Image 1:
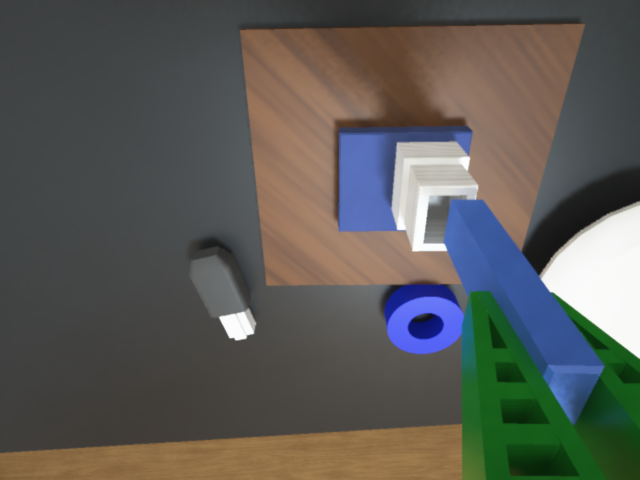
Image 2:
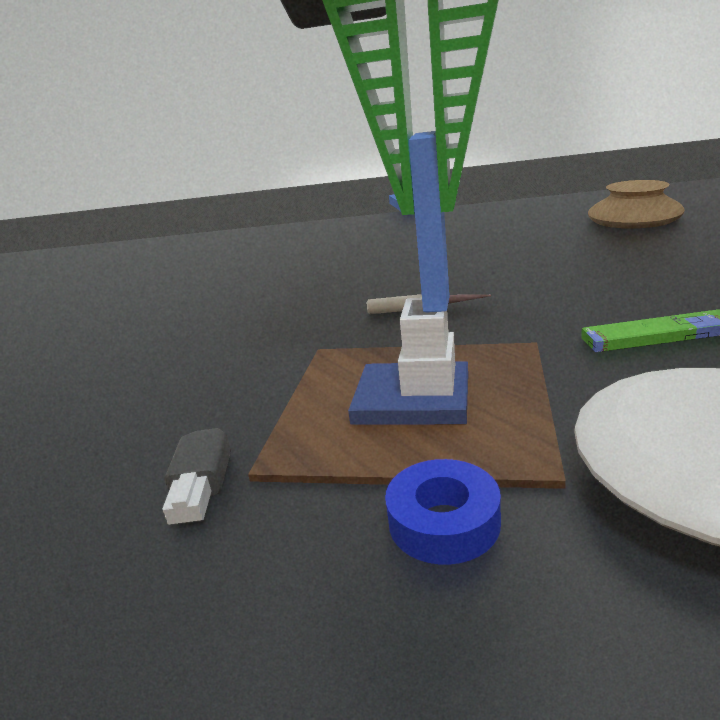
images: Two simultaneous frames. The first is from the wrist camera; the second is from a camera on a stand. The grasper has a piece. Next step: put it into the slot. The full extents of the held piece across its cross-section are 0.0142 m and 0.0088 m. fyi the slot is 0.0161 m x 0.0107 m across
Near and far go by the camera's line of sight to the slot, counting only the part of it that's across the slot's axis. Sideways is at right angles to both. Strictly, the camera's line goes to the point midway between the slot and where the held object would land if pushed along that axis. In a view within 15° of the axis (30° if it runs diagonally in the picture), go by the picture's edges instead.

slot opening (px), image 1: (444, 220)
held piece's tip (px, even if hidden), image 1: (461, 220)
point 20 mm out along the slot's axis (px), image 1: (463, 259)
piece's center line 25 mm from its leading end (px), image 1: (490, 270)
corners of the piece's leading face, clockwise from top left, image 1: (453, 200), (478, 201), (470, 238), (446, 238)
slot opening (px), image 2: (423, 307)
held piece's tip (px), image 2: (436, 305)
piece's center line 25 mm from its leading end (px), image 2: (432, 241)
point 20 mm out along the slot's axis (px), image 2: (419, 256)
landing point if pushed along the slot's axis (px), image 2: (436, 306)
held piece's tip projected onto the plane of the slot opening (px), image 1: (461, 219)
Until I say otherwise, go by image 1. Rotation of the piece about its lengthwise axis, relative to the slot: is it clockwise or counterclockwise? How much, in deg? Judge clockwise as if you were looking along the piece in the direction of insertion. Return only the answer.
1° clockwise
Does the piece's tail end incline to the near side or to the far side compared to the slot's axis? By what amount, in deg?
1° to the near side
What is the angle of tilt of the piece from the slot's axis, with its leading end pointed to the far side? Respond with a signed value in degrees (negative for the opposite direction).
1
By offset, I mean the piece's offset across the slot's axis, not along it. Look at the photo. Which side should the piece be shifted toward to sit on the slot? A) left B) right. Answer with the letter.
A
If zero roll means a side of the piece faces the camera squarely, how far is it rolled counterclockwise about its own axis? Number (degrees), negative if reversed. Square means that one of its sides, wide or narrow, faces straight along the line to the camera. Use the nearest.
-35
